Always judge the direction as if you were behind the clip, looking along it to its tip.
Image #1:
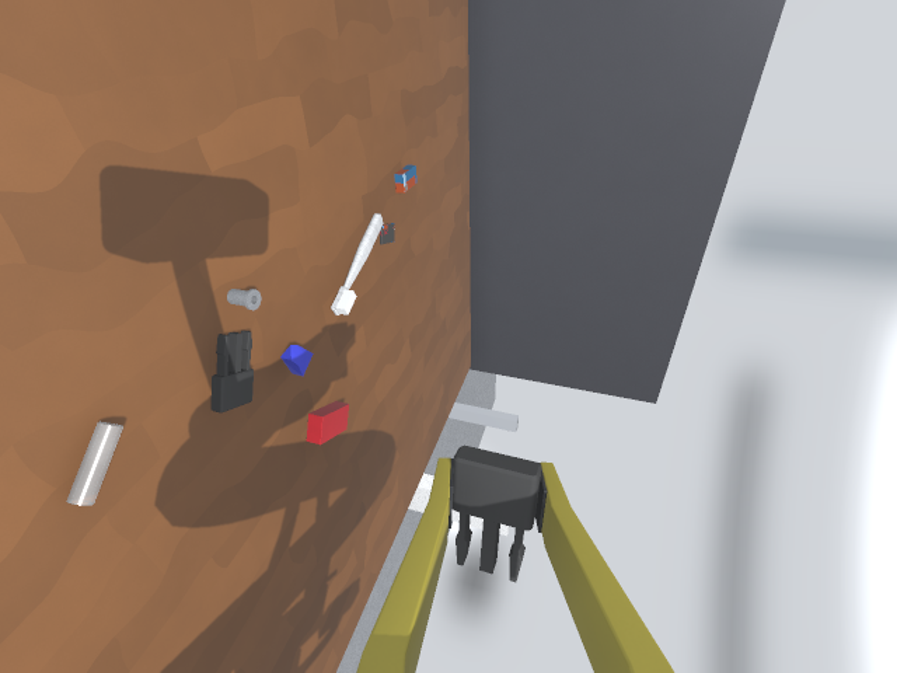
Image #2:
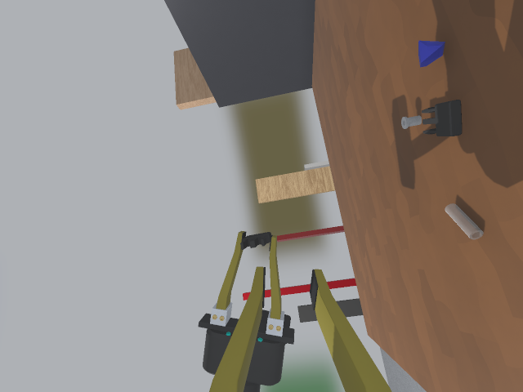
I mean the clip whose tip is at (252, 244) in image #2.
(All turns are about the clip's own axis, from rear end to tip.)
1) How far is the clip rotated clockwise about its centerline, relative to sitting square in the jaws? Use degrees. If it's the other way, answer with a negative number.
17.7
